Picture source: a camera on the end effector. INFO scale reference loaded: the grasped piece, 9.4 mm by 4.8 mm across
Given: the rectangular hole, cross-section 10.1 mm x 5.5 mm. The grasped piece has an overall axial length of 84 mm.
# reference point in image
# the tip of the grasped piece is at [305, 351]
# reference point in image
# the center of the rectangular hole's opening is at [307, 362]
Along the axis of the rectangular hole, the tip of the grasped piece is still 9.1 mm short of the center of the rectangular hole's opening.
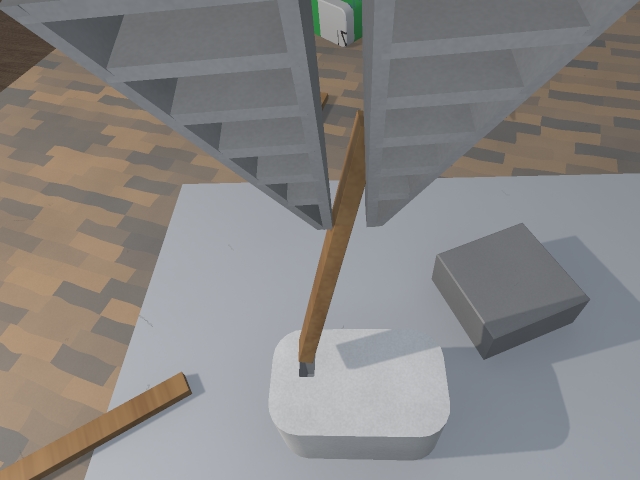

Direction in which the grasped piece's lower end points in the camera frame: [-0.19, 0.78, 0.60]

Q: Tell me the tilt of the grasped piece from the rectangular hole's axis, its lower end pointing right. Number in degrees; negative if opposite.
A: -19
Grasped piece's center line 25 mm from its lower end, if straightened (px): [296, 316]

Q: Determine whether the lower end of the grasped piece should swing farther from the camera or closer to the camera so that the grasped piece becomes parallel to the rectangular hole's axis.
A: Farther

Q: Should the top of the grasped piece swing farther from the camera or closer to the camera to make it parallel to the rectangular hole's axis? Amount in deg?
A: 10° closer
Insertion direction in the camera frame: [0.09, 0.61, 0.79]

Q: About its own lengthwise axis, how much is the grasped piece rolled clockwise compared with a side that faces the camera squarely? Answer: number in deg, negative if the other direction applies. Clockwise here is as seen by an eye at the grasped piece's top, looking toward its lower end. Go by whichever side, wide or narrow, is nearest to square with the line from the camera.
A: -12
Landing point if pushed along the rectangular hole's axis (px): [308, 361]
